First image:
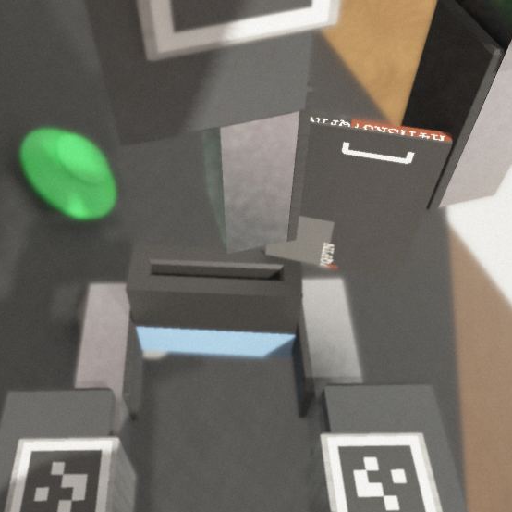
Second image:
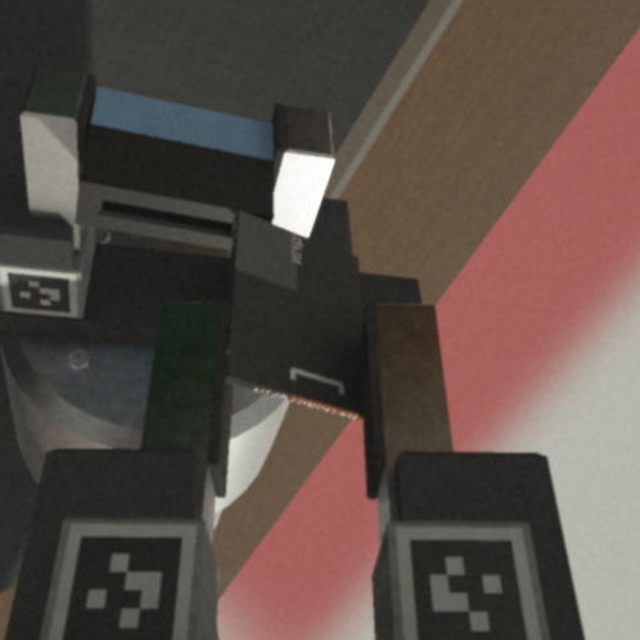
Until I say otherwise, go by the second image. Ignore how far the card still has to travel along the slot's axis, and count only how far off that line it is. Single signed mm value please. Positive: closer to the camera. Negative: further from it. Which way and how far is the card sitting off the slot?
-2.5

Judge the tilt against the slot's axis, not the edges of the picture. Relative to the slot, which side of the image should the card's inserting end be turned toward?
Left

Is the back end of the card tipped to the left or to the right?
left

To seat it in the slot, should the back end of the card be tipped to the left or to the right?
right

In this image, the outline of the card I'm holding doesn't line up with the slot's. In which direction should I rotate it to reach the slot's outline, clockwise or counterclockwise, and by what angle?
Counterclockwise, 13.3°.

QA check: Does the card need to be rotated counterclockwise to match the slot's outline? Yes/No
Yes

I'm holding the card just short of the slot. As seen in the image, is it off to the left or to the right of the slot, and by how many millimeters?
To the right, 21.3 mm

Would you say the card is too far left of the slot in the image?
No

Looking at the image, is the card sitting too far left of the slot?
No

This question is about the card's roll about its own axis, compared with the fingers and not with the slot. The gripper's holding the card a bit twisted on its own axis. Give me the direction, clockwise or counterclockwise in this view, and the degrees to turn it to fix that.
Counterclockwise, 30.0°

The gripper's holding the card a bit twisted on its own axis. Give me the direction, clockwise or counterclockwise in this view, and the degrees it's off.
Clockwise, 30.0°
